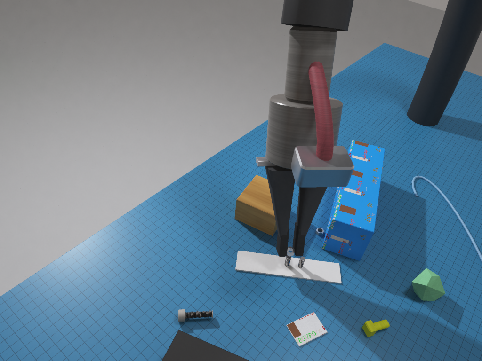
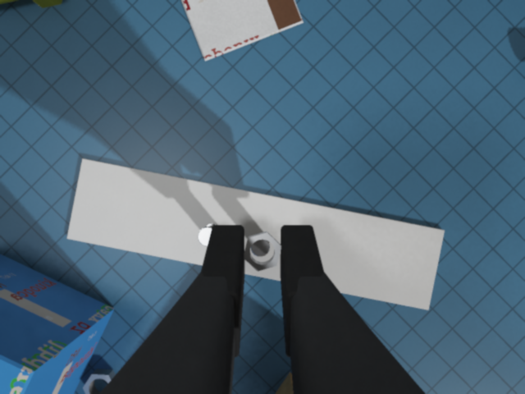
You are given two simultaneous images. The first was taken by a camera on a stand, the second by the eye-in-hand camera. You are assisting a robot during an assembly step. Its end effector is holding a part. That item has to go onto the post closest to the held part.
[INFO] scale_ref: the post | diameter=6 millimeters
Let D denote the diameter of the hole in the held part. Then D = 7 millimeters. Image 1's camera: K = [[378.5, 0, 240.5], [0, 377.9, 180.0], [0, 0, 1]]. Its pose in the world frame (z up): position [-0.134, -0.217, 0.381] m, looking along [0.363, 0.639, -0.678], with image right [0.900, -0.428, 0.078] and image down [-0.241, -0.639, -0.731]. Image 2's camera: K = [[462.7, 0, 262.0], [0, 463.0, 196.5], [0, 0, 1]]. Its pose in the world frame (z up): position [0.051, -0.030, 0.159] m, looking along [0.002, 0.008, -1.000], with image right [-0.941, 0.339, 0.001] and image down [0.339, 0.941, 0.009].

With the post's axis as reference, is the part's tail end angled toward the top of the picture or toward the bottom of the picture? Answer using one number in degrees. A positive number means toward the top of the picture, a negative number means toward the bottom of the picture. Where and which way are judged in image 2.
0
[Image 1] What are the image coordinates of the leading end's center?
(289, 252)
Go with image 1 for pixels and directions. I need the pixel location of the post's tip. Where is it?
(288, 256)
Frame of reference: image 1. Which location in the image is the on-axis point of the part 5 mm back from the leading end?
(290, 250)
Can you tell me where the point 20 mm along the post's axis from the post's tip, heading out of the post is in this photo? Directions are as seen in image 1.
(291, 246)
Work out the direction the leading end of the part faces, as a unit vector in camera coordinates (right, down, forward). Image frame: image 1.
[-0.08, 0.73, 0.68]
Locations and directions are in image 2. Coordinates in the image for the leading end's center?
(262, 249)
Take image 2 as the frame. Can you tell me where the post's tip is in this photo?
(260, 247)
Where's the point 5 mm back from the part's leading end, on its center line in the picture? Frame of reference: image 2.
(262, 252)
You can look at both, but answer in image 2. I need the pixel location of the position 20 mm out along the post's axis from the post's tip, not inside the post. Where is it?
(259, 256)
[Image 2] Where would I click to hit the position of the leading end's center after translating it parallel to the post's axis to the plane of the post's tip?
(262, 246)
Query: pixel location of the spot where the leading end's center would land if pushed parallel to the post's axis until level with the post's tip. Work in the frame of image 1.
(288, 256)
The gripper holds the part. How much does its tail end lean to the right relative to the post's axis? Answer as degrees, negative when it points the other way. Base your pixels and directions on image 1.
0
